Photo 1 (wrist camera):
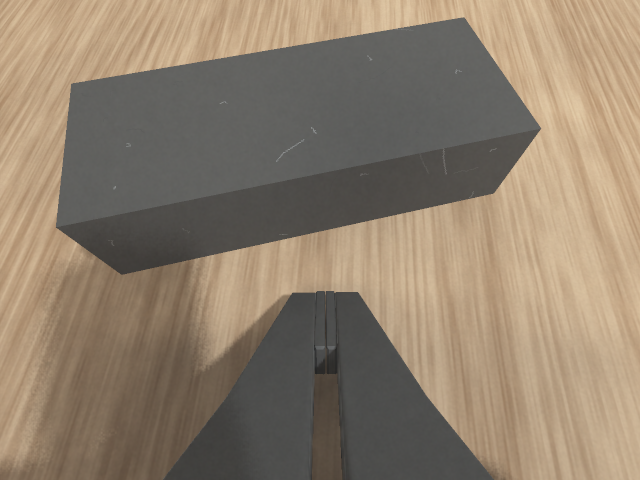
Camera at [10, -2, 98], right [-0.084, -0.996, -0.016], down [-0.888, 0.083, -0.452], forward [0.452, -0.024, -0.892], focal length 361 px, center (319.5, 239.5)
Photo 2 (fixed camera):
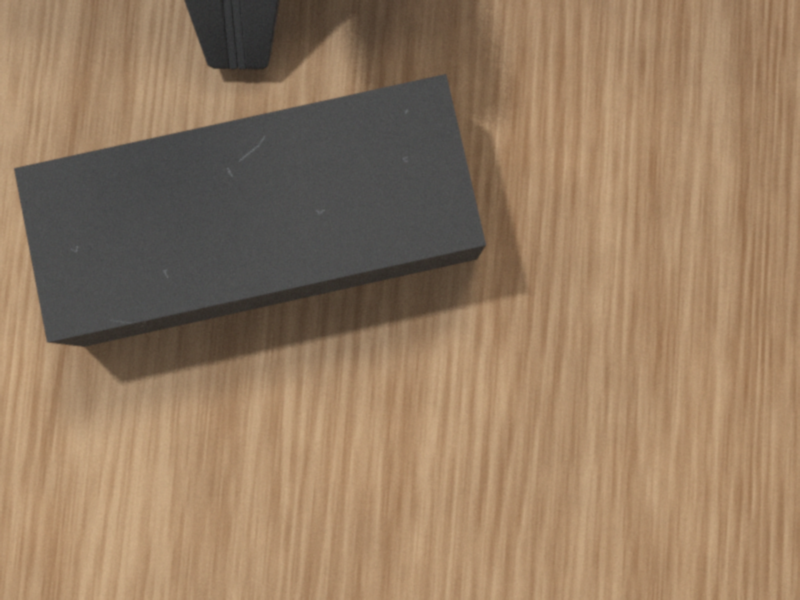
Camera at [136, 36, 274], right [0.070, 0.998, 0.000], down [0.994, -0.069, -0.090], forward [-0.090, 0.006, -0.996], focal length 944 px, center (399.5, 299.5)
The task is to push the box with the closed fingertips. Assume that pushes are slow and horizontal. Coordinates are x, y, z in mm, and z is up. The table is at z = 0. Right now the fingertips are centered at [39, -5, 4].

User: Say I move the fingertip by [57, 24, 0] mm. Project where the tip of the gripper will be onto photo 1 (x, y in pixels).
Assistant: [239, 143]

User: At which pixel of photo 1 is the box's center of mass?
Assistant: [297, 142]

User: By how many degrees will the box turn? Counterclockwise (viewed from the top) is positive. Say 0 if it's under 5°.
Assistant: -33

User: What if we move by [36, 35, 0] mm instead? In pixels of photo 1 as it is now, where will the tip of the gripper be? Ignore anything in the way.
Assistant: [203, 200]

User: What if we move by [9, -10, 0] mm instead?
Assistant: [358, 268]

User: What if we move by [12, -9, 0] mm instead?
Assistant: [352, 257]
